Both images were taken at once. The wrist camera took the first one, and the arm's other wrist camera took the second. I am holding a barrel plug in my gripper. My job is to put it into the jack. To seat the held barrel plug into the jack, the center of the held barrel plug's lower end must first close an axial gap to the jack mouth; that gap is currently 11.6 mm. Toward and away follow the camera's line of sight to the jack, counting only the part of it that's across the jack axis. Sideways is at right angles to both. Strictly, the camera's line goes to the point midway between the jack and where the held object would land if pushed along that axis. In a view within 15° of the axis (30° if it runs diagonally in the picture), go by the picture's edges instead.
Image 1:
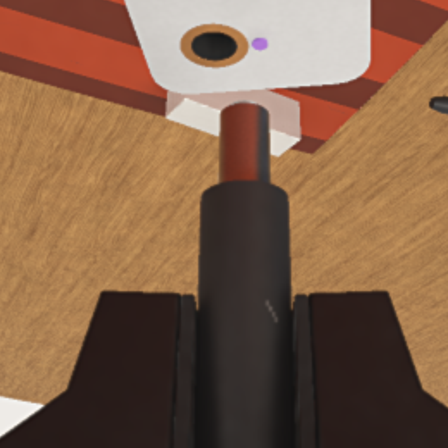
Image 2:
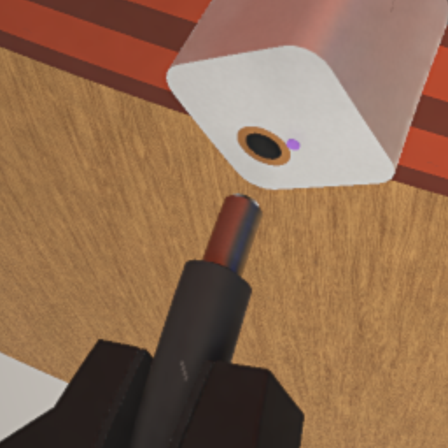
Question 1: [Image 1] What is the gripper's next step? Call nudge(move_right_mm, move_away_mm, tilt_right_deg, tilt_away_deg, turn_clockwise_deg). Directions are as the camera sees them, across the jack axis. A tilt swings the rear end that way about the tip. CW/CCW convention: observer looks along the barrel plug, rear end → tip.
nudge(-3.7, 3.3, 0, -2, 0)
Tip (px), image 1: [244, 109]
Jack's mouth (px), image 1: [214, 46]
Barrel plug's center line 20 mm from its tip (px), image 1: [244, 282]
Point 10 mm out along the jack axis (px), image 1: [211, 113]
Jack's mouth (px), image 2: [263, 146]
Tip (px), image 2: [245, 202]
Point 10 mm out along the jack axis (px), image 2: [238, 205]
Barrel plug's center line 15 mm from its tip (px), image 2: [208, 308]
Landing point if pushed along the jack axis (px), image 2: [276, 131]
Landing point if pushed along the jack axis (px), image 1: [245, 29]
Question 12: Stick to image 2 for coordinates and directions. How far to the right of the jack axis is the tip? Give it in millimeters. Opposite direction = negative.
+1
